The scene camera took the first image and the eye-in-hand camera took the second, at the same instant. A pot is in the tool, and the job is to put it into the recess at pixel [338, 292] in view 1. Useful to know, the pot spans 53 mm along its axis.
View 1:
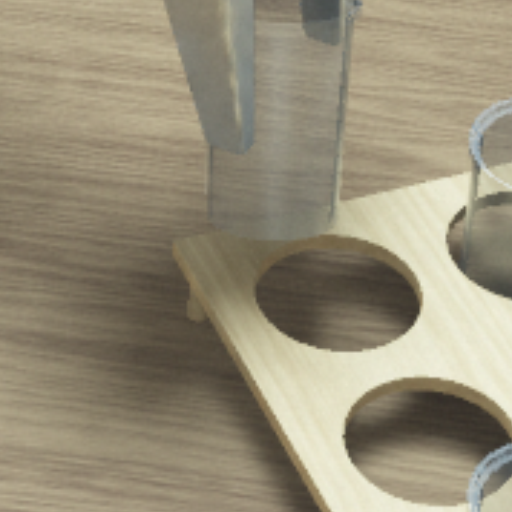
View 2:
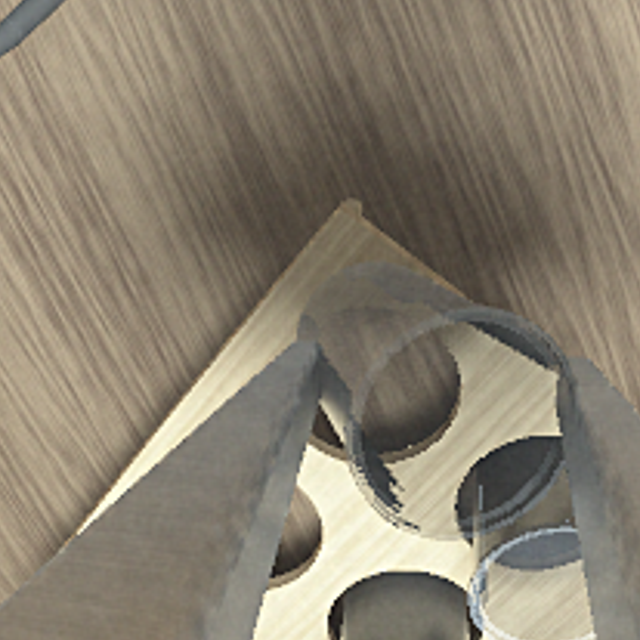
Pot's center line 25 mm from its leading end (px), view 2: (411, 375)
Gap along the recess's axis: 13.4 mm
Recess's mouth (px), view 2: (369, 389)
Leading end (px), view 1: (271, 216)
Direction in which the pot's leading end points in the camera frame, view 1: [-0.03, 0.92, 0.40]
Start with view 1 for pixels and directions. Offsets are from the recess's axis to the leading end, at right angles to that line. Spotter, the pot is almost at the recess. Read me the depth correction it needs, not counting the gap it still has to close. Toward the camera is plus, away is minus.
+8.7 mm
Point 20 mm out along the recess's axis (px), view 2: (366, 440)
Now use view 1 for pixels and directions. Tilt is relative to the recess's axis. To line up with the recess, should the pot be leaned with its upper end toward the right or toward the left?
Its upper end should be leaned toward the right.
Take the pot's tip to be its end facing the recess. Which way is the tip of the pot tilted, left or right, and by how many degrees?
Right, 4 degrees
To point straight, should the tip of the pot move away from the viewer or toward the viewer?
away
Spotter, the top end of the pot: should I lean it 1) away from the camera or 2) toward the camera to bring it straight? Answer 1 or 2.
2
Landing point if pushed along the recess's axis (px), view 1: (267, 258)
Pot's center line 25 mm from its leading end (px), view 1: (275, 115)
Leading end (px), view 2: (372, 338)
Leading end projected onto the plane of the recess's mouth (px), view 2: (374, 308)
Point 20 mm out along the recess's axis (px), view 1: (347, 229)
